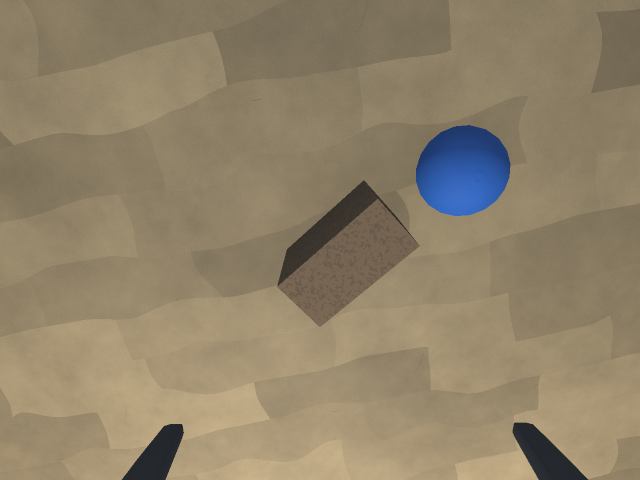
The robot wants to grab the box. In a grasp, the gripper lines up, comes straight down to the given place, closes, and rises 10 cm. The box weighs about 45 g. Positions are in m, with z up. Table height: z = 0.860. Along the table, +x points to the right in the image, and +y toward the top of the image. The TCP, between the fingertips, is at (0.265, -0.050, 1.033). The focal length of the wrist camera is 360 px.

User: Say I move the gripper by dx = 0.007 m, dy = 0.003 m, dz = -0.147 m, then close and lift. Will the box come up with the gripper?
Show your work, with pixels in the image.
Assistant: Open fingertips: (271, 248) and (412, 247)
Their height above the table: 0.026 m
Way in: clear.
The fingers overlap it by 0.039 m from their tips.
Width at the pads: 0.059 m
Once gripped, the pads press on it about 25° from head-on.
Weight: about 45 g
Center of mass: (343, 247), 0.003 m horizontally from the middle of where it's gripped
The pads can hold that.
Answer: Yes.
